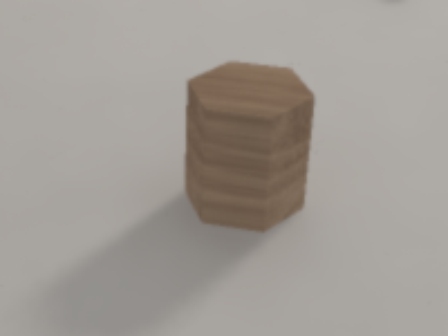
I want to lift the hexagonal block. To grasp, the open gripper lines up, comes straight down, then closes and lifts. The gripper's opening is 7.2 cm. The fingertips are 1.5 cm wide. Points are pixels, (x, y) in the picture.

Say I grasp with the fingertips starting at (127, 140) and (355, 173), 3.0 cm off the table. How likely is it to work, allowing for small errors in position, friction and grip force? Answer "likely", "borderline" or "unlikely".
borderline
